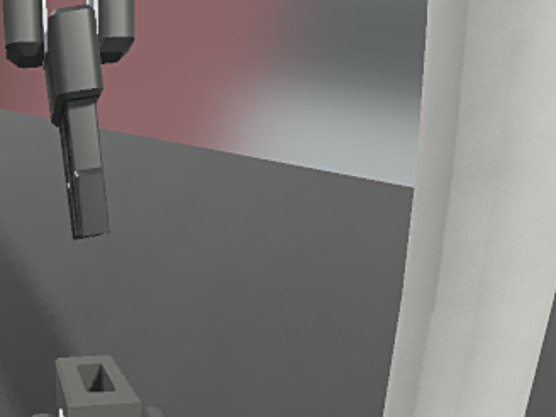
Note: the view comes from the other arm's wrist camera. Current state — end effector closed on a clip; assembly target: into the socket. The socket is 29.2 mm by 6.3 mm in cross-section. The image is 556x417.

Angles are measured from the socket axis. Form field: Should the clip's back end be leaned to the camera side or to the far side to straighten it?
The back end should be leaned 3.7° to the camera side.
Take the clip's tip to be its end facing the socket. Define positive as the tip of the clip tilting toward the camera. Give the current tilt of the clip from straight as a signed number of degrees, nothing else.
3.7
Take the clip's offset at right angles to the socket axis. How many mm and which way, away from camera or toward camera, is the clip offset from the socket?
6.4 mm away from the camera.
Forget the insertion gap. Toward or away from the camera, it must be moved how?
Toward the camera
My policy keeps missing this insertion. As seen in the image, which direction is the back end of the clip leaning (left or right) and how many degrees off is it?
Left, 5.3 degrees
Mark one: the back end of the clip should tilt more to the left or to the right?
right
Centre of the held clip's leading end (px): (90, 236)
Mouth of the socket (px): (94, 377)
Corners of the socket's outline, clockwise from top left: (75, 365), (101, 363), (117, 391), (86, 393)
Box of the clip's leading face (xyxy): [72, 232, 110, 240]
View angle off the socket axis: 77.6°
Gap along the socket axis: 29.3 mm
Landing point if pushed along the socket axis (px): (93, 371)
